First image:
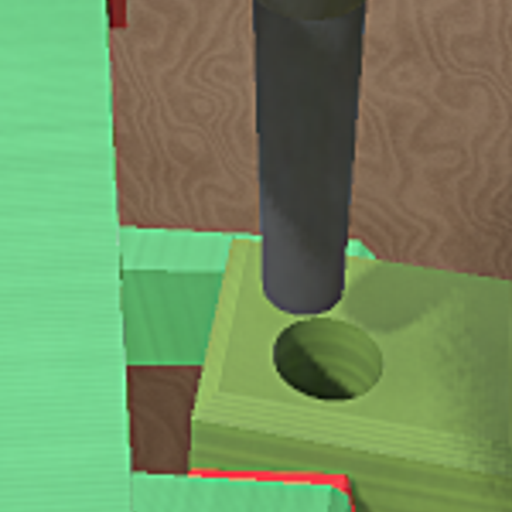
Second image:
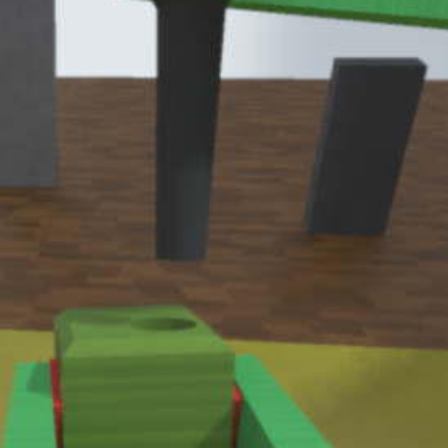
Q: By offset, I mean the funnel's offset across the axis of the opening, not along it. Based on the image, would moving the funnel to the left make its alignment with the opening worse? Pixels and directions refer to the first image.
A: Yes
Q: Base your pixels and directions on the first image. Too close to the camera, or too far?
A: Too close.
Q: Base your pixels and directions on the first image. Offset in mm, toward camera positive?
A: 2.1 mm
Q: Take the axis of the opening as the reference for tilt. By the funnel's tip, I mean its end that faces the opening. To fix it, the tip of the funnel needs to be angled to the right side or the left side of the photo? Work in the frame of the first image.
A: It needs to be angled to the left side.
